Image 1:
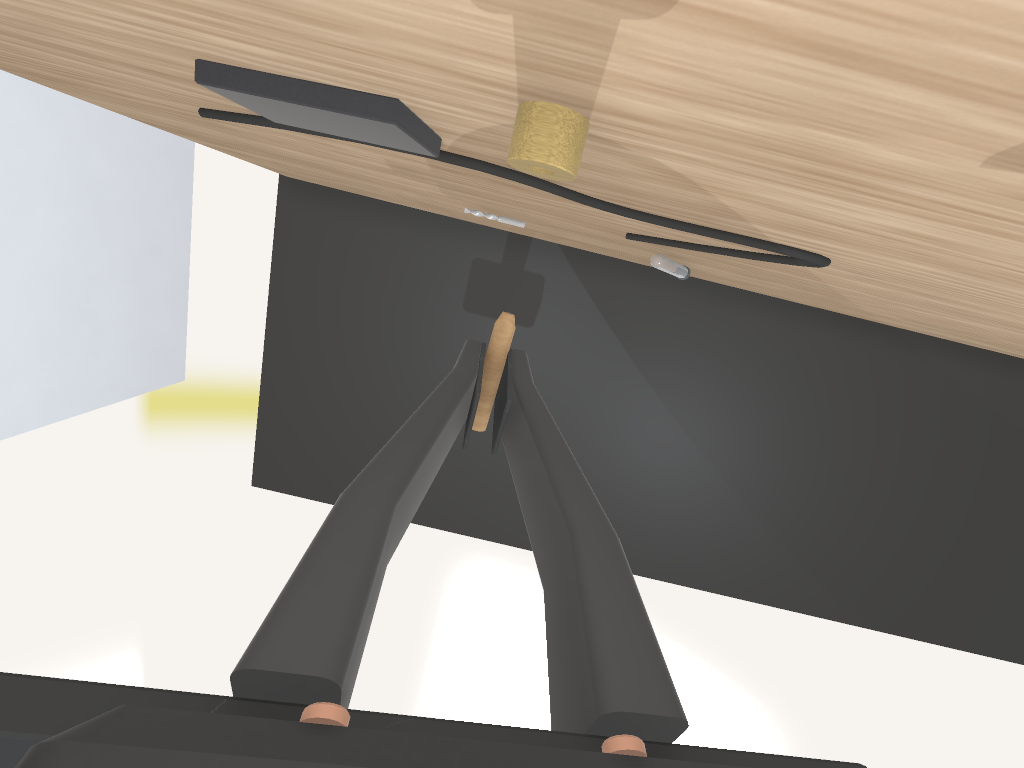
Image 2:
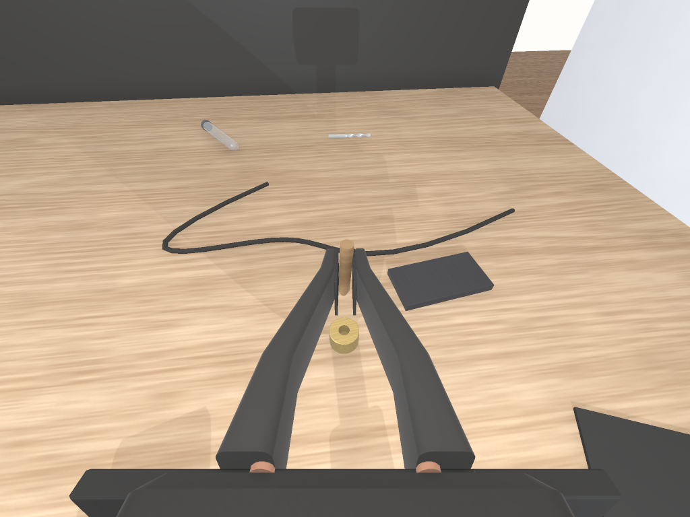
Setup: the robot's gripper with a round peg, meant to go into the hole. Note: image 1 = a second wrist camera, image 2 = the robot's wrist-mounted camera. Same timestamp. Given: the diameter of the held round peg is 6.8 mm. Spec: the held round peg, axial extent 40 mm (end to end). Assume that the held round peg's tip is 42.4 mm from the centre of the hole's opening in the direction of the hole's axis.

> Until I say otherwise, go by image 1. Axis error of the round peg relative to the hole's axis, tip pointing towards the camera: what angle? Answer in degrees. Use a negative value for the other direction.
0
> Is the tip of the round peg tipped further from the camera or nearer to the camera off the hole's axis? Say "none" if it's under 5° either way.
none
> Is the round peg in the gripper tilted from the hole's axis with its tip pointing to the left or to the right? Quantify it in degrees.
right, 3°
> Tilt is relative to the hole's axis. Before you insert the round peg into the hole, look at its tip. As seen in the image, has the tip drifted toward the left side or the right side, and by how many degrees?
The right side, 3 degrees
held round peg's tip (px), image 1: (508, 313)
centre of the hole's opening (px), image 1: (541, 170)
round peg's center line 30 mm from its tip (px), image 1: (483, 400)
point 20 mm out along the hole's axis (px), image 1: (525, 241)
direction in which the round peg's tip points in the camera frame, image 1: [0.28, -0.93, -0.25]
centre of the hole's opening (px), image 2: (344, 330)
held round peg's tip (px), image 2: (343, 293)
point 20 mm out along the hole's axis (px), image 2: (343, 314)
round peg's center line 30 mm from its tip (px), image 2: (346, 257)
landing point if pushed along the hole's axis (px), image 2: (343, 329)
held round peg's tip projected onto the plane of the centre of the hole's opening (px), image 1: (541, 171)
